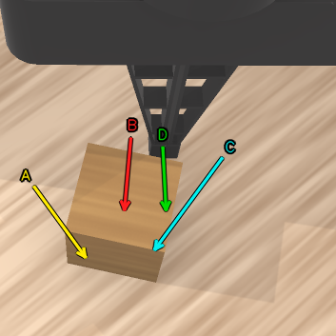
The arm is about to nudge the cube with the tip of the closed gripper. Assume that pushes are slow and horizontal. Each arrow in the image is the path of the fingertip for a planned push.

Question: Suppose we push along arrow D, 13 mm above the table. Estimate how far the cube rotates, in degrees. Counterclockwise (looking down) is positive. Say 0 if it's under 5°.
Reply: -22
